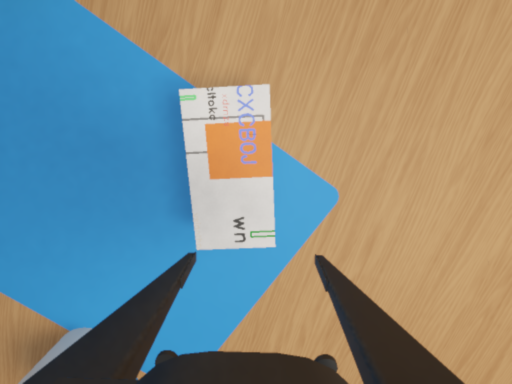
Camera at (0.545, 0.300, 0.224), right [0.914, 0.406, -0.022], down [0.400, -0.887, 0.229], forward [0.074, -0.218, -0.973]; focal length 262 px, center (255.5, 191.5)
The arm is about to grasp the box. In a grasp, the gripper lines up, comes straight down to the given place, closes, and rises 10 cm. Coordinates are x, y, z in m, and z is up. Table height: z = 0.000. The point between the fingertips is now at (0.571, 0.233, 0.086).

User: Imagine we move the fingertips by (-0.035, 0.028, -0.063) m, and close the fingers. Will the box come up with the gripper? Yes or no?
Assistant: Yes

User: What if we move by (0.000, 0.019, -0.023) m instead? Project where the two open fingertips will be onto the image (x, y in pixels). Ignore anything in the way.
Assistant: (215, 214) and (320, 216)

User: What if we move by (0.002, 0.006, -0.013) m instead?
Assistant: (207, 239) and (317, 241)

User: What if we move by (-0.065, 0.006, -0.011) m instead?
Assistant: (102, 197) and (216, 199)

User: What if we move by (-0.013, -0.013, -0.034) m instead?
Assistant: (184, 242) and (280, 244)
